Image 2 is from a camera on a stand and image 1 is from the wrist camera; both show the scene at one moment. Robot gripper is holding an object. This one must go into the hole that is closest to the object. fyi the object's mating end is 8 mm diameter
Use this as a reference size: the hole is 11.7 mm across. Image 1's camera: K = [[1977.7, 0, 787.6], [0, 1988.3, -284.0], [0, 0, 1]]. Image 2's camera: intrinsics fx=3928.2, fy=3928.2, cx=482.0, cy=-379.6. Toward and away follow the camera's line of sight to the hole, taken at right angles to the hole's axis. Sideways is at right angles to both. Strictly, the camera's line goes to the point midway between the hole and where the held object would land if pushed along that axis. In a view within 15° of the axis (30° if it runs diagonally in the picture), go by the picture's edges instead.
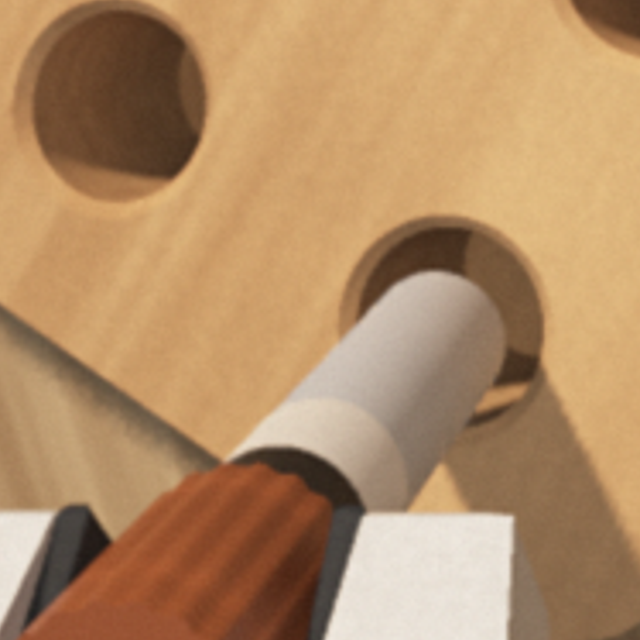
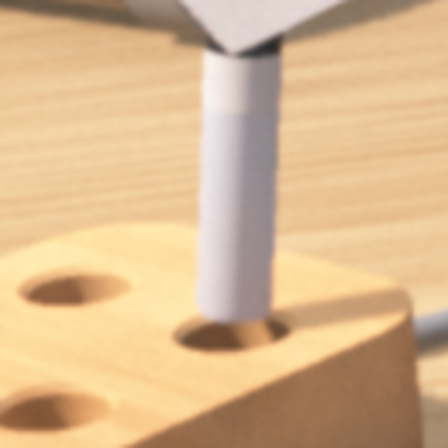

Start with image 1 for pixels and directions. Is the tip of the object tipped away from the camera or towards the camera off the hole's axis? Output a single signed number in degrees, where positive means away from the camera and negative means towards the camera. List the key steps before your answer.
Tip at (441, 336)
30 mm back along its center line: (265, 556)
If it were straight, that would be at (197, 484)
The difference has a component of 24.8 px towards the camera
At about 22.16 px/mm, that's 24.8 / 22.16 = 1.1 mm
Its tail end leans asin(1.1 / 30) = 2° that way, so its tip points away from the camera
So: 2
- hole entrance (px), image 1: (444, 330)
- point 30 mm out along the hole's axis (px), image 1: (207, 473)
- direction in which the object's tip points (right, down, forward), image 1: [0.08, 0.00, 1.00]
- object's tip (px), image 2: (234, 312)
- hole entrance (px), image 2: (234, 329)
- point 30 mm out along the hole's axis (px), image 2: (209, 54)
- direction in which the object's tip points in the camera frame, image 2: [-0.04, 0.99, 0.11]
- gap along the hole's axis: 1.7 mm
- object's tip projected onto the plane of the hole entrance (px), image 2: (235, 328)
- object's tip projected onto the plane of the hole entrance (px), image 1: (451, 330)
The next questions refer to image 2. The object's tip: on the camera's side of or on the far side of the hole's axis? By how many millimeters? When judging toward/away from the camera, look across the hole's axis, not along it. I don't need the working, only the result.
far side, 0.4 mm
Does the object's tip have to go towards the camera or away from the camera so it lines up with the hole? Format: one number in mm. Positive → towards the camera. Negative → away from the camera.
0.4
